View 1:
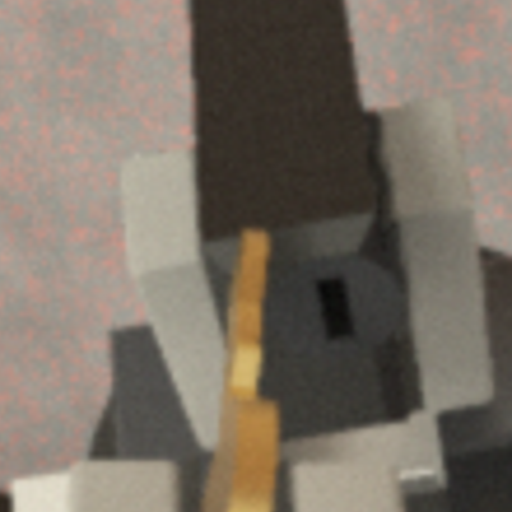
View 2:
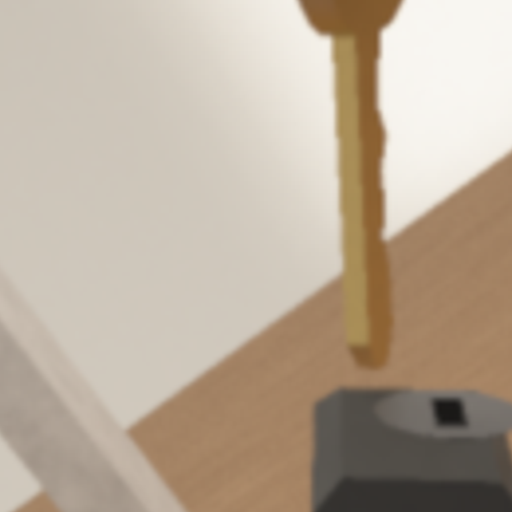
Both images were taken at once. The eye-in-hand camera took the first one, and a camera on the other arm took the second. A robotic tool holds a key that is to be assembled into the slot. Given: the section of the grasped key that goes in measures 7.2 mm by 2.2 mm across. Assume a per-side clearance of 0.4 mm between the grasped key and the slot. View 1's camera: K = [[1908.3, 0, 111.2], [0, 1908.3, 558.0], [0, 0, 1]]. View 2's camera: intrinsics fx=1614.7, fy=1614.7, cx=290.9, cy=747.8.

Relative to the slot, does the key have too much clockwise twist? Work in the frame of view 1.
Yes.

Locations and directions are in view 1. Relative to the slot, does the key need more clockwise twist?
No.

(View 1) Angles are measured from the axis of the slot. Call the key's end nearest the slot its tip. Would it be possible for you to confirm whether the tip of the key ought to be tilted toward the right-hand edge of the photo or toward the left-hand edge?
It ought to be tilted toward the left-hand edge.

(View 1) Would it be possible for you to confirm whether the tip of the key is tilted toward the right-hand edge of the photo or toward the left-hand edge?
It is tilted toward the right-hand edge.

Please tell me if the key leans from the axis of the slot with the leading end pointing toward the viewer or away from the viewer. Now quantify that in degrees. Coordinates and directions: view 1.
Toward, 0.1°

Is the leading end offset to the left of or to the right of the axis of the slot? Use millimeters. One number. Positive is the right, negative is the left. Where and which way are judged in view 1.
-7

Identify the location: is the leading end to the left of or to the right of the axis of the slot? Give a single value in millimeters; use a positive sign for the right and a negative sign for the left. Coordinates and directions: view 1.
-7

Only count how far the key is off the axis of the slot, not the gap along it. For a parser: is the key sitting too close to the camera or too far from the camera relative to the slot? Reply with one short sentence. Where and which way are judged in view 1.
It is too close to the camera.

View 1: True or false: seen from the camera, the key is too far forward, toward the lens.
True
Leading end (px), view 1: (251, 238)
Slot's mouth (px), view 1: (335, 308)
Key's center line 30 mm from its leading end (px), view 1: (235, 458)
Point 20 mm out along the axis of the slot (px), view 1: (351, 447)
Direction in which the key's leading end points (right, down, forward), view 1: [0.10, -0.73, 0.67]
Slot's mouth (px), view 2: (449, 413)
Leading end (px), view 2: (373, 365)
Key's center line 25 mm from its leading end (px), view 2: (360, 78)
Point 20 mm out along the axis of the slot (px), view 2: (467, 175)
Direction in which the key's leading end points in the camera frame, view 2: [0.07, 0.87, 0.49]
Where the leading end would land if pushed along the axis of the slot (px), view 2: (372, 373)
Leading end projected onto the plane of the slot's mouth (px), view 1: (251, 233)

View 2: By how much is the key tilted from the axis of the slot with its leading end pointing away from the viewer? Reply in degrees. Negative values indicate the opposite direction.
-0.1
